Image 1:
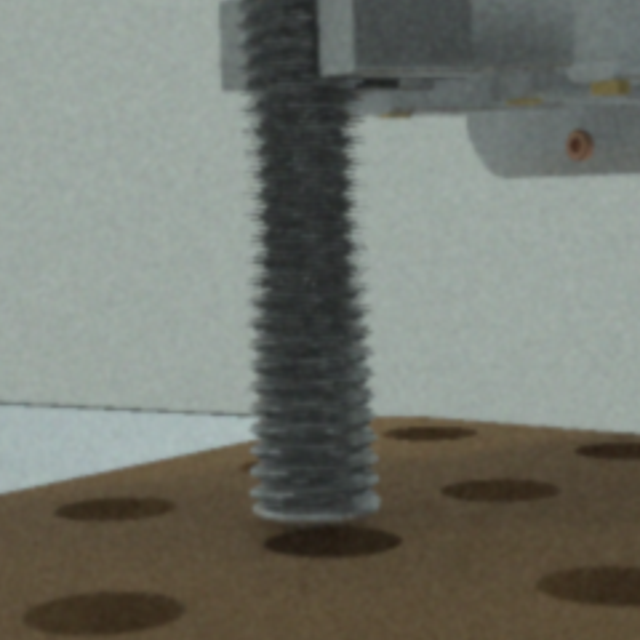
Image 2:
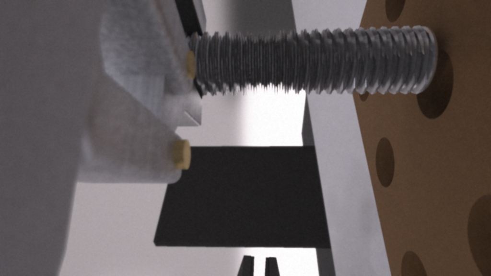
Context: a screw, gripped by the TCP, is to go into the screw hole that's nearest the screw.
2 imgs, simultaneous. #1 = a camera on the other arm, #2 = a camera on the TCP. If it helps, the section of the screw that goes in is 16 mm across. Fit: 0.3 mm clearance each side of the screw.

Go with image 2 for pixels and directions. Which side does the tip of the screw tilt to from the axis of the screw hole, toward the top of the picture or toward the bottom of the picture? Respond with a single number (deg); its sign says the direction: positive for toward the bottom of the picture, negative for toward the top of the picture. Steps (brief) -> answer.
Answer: Tip at [421, 60]
50 mm back along its center line: [213, 64]
If it were straight, that would be at [213, 64]
The difference has a component of 0.0 px toward the bottom of the picture
At about 4.16 px/mm, that's 0.0 / 4.16 = 0.0 mm
Its back end leans asin(0.0 / 50) = 0° that way
Answer: 0
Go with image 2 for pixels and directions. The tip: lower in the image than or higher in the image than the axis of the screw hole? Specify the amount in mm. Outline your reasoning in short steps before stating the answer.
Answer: Tip at [421, 60], screw hole at [432, 83]
Gap along the axis ≈ 2.3 mm
Pushed straight in, it lands at [432, 60]
Its miss has a component of 23.9 px toward the top of the picture
Scale that way ≈ 4.32 px/mm
Offset = 23.9 / 4.32 = 5.5 mm
Answer: 5.5 mm higher
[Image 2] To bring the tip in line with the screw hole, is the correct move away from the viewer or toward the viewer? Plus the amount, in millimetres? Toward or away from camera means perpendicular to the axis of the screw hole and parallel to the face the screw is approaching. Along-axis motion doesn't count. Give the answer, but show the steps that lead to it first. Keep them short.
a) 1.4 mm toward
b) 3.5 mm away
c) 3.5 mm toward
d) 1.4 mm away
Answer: Image 2: tip at [421, 60], screw hole at [432, 83]
Image 1: tip at [315, 513], screw hole at [332, 541]
Let g be the gap along the axis, d the offset away from image 2's camera, and s the offset downward in image 2
s ≈ -5.5 mm
In image 2 it looks 2.6 mm out along the axis: 0.89 g + 0.45 d + 0.02 s = 2.6
In image 1 it looks -2.0 mm across the axis (right is positive): -0.99 d + 0.11 s = -2.0
Solving: g = 2.3 mm, d = 1.4 mm
Answer: a
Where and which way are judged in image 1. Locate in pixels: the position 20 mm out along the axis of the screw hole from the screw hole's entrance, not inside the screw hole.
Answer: [327, 374]
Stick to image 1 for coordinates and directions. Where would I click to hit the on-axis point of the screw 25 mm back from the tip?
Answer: [309, 309]
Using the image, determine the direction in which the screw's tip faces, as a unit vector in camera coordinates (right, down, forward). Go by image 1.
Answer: [0.03, 1.00, 0.01]
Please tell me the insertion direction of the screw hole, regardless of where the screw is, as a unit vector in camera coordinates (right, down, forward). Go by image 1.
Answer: [0.03, 1.00, 0.01]
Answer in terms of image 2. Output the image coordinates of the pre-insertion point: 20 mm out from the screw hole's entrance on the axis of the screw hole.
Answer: [347, 85]
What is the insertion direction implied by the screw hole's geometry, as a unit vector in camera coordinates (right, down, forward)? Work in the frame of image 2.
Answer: [1.00, -0.01, -0.05]
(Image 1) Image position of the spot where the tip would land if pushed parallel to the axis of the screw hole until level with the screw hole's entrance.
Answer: [316, 532]
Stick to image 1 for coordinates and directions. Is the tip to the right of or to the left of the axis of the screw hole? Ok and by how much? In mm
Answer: 2.0 mm left
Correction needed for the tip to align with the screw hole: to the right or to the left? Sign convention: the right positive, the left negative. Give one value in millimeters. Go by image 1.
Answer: 2.0
